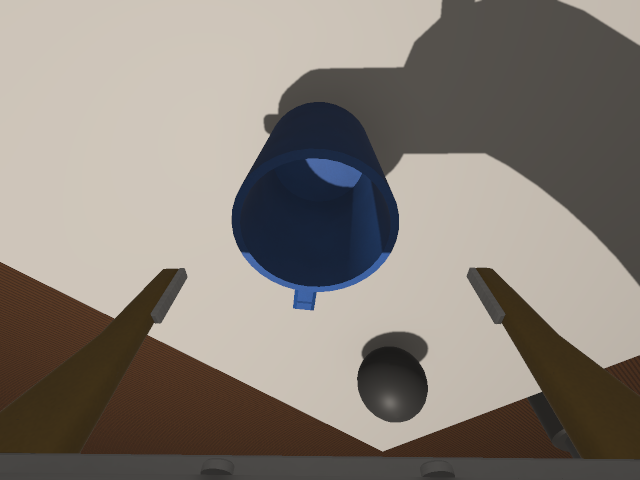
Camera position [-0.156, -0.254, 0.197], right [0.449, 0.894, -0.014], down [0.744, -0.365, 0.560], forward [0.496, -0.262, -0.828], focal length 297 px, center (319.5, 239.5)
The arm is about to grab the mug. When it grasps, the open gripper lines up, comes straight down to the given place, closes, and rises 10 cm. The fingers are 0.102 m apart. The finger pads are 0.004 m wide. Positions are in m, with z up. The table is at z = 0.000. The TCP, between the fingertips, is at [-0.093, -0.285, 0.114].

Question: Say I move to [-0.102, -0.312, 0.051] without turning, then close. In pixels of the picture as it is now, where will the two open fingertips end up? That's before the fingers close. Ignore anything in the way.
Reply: [179, 202] and [366, 201]

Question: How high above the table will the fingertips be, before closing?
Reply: 0.051 m

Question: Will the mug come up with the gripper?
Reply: No.

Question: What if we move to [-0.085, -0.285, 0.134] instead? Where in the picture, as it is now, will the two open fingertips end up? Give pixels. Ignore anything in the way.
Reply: [177, 328] and [497, 328]

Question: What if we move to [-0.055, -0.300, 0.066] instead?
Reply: [242, 271] and [421, 270]

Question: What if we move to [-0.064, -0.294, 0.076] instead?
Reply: [237, 268] and [432, 267]

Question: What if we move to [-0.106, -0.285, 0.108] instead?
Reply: [167, 234] and [452, 233]

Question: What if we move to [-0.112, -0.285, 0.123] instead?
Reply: [133, 247] and [466, 246]

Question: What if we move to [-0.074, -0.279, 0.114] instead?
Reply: [231, 299] and [493, 299]

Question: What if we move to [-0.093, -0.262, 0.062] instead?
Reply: [263, 188] and [474, 186]

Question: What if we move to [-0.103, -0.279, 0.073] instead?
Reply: [216, 193] and [441, 192]
